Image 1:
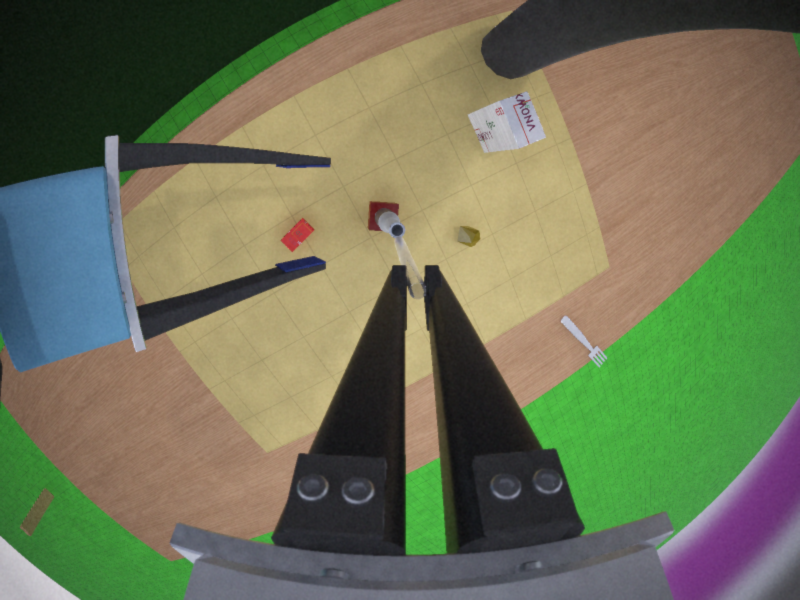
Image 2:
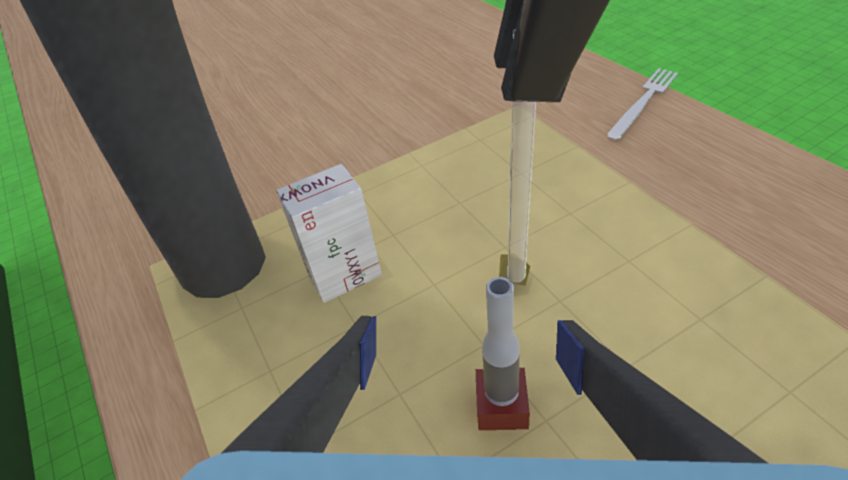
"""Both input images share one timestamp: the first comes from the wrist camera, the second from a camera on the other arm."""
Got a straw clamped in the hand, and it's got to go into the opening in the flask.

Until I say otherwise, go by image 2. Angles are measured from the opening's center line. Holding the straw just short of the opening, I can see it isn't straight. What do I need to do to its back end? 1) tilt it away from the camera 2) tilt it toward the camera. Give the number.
1
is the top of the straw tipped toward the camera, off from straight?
yes
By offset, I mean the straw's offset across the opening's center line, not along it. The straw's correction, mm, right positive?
-7.0 mm
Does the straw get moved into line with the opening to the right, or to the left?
left
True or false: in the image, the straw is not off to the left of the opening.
True
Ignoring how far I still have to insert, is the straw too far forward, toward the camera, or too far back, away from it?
It's too far back.
